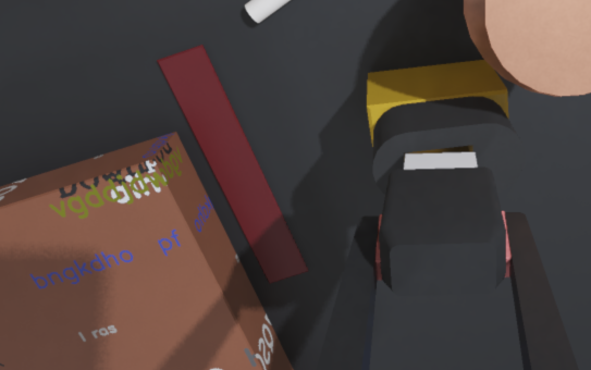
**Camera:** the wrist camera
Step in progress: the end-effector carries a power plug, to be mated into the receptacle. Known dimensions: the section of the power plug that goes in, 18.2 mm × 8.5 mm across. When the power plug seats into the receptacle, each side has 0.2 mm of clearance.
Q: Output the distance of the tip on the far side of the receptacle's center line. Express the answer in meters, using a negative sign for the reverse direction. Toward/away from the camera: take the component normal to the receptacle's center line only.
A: 0.0000

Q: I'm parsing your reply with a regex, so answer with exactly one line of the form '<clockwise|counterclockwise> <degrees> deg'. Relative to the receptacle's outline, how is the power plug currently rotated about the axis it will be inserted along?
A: clockwise 3.8 deg

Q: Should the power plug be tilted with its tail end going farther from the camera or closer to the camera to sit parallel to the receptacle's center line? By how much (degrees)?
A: 2.7° farther

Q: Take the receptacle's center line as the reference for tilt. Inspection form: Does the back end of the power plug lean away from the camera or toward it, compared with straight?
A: The back end leans 2.7° toward the camera.

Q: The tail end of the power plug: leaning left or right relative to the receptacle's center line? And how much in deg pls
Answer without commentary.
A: 4.2° left

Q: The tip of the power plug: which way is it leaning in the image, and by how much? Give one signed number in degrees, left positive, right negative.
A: -4.2°
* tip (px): [440, 167]
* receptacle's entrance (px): [439, 164]
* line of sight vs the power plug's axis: 21.0°
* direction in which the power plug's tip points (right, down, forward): [0.00, -0.38, 0.93]
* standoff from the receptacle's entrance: 0.0026 m
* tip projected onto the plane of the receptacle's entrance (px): [439, 164]
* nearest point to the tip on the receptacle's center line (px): [440, 168]
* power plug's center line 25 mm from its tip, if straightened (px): [450, 209]
